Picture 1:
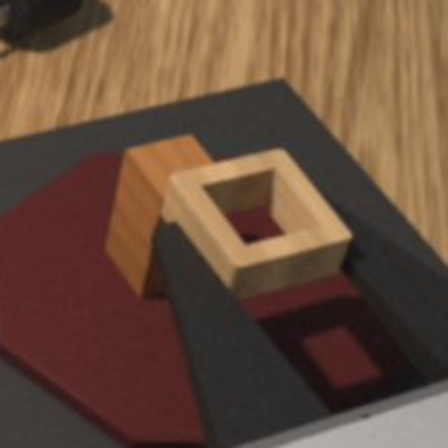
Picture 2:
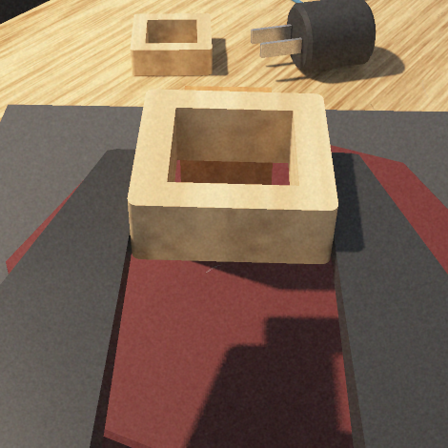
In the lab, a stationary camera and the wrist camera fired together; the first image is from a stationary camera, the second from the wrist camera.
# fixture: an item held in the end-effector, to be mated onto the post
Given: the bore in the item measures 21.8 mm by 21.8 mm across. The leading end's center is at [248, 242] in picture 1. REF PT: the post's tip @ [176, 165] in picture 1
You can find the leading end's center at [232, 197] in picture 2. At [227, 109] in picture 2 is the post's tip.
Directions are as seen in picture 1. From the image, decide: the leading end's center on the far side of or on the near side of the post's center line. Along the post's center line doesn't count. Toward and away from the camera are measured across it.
near side
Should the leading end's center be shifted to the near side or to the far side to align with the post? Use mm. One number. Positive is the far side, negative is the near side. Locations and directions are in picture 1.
25
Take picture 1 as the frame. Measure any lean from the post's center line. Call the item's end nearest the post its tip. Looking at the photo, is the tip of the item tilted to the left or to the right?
To the left.
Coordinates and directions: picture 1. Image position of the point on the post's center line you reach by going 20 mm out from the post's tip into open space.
[190, 105]
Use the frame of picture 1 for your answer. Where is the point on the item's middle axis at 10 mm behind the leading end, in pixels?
[258, 212]
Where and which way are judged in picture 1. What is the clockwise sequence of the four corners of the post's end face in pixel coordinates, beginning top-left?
[125, 149], [190, 134], [228, 181], [162, 198]
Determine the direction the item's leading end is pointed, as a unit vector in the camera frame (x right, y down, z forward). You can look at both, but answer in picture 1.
[-0.17, 0.69, 0.70]
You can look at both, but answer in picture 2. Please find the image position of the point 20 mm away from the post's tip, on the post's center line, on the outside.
[228, 26]
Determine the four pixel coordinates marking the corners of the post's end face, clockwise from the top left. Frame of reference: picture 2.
[184, 85], [271, 87], [274, 136], [179, 134]
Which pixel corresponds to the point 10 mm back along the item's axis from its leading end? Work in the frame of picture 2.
[233, 154]
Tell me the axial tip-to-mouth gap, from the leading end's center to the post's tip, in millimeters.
2 mm
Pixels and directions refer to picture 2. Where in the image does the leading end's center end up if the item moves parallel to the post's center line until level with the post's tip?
[231, 206]
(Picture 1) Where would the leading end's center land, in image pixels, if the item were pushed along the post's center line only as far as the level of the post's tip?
[247, 248]
